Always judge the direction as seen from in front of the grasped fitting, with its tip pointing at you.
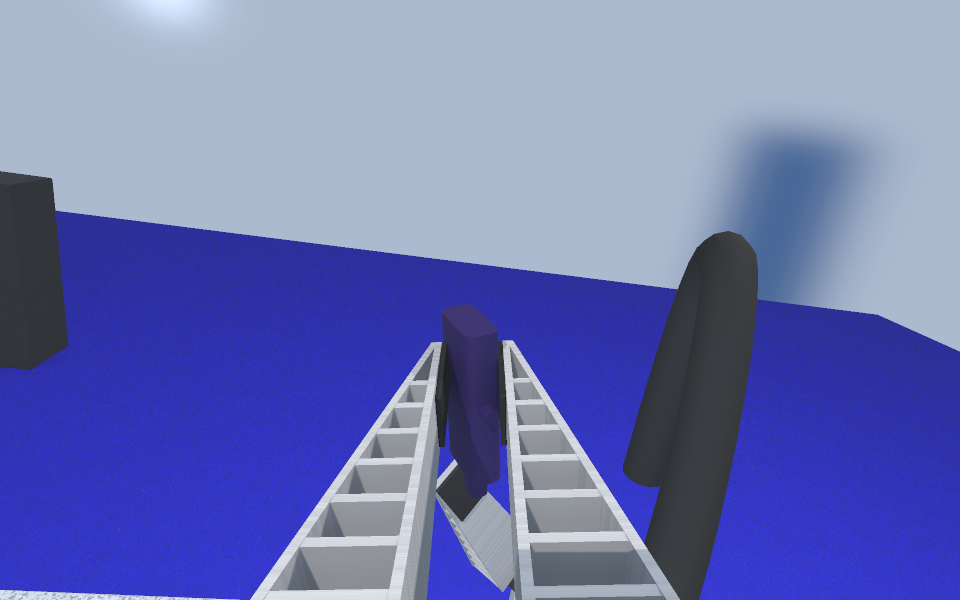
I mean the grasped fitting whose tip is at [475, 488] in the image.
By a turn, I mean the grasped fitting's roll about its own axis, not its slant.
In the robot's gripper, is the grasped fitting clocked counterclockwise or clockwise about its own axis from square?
clockwise
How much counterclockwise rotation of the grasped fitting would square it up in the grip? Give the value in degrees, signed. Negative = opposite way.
24.3
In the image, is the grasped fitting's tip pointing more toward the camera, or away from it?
away
